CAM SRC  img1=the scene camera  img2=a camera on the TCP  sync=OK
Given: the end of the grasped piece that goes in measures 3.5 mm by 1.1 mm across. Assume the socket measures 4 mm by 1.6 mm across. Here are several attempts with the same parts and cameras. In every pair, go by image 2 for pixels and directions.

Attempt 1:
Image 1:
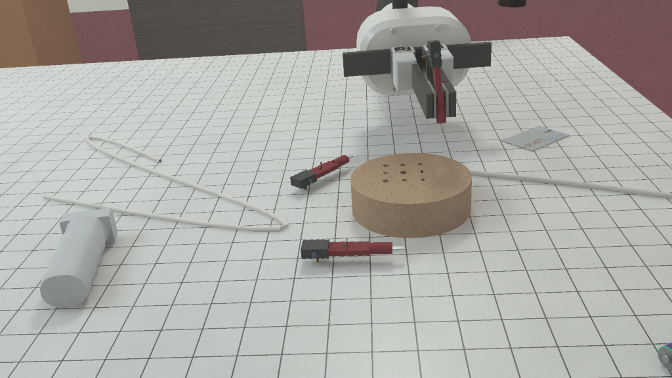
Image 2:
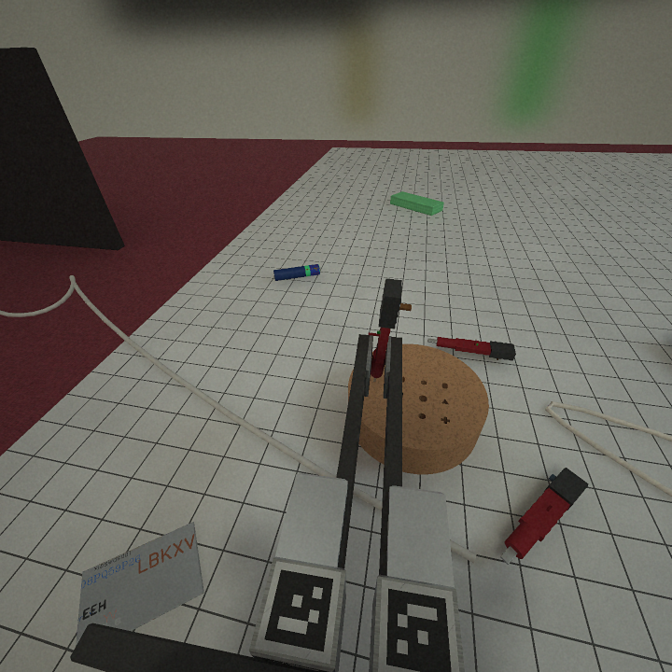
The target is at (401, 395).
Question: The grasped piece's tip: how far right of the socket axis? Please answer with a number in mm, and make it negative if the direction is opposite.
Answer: -14.2
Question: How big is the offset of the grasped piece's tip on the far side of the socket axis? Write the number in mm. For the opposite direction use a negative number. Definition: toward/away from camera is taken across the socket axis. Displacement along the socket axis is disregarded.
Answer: -11.4
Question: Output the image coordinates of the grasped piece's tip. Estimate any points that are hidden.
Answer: (374, 379)
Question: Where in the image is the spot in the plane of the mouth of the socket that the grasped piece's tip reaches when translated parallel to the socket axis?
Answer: (372, 407)
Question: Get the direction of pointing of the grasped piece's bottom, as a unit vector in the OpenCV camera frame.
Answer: [-0.03, 0.67, 0.74]
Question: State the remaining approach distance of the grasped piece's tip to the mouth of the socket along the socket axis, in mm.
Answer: 21.8 mm

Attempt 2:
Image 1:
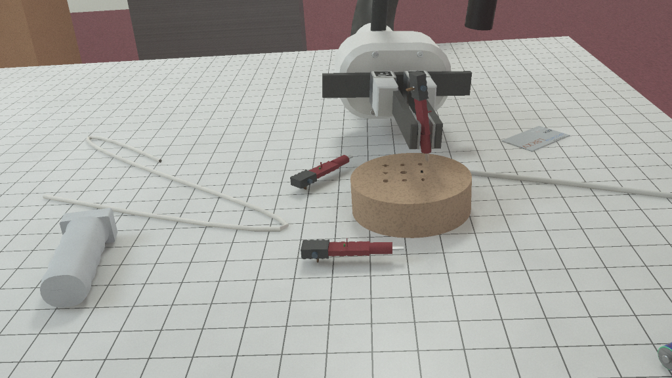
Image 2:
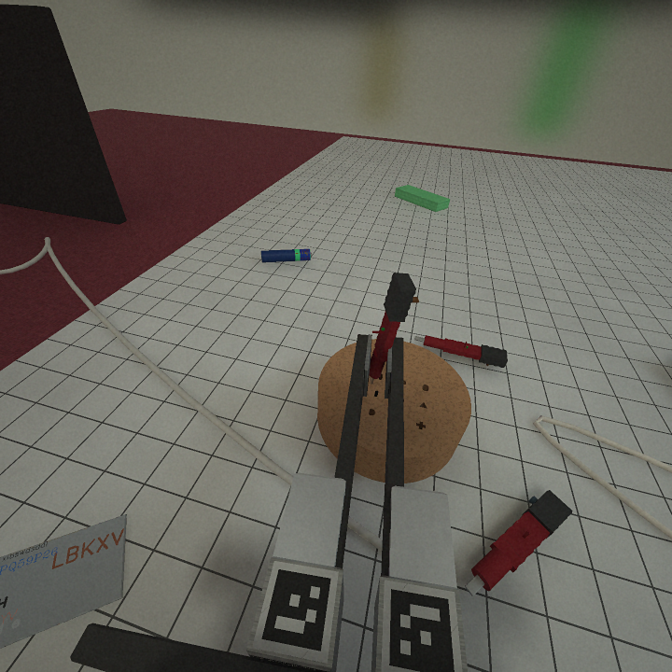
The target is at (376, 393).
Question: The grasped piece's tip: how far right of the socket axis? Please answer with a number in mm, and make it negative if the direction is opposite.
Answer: -3.5
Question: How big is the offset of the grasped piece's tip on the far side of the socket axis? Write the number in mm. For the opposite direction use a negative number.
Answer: +0.2
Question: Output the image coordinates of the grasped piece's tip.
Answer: (371, 381)
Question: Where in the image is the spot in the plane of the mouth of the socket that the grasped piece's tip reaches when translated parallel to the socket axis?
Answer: (369, 391)
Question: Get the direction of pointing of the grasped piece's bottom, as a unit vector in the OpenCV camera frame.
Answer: [-0.15, 0.74, 0.66]
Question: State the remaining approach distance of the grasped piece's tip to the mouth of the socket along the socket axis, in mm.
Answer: 7.5 mm
